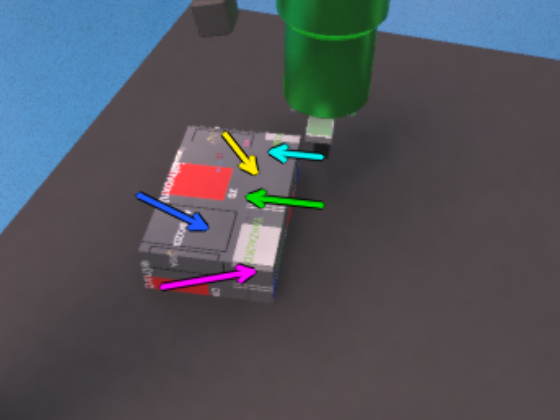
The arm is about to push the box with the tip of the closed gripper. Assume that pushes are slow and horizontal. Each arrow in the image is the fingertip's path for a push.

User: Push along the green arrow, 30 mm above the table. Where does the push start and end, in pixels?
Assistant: From (321, 205) to (249, 197)

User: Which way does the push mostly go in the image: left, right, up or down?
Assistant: left

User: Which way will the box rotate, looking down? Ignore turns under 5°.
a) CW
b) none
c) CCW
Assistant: b
